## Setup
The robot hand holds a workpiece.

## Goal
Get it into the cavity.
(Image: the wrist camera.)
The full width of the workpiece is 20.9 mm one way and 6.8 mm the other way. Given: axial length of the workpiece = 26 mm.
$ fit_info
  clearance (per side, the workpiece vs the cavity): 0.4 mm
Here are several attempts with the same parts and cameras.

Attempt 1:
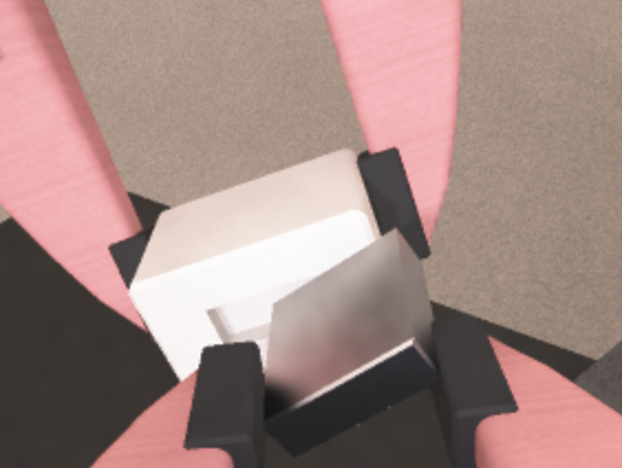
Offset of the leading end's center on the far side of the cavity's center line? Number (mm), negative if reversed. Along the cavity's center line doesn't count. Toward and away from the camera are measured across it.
-5.7

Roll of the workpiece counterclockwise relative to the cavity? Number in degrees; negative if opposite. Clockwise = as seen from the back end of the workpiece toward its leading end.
16
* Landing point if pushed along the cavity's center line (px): [345, 274]

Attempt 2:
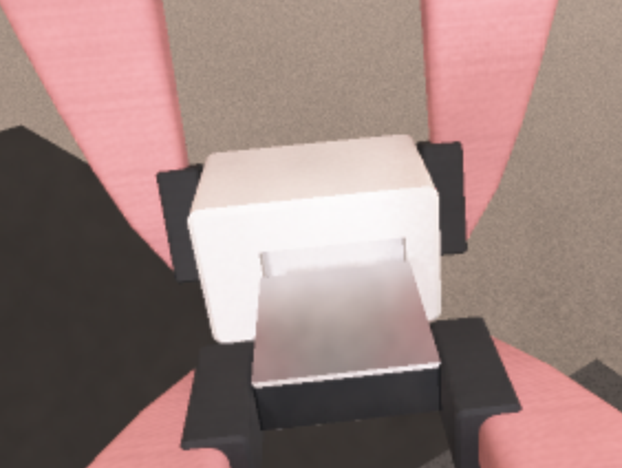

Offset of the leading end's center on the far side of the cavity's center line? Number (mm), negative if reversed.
0.0

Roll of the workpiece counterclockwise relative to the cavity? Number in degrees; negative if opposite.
0
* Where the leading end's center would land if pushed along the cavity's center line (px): [335, 268]

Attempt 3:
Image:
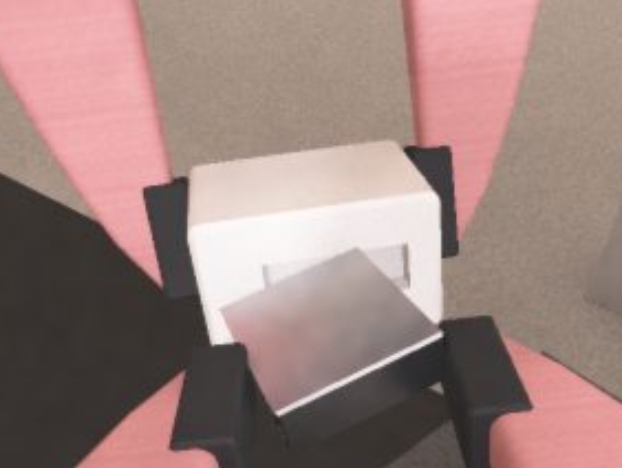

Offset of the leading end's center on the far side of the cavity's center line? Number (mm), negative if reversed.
-1.8

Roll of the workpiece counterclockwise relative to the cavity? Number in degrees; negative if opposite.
11
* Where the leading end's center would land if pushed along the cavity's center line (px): [292, 279]
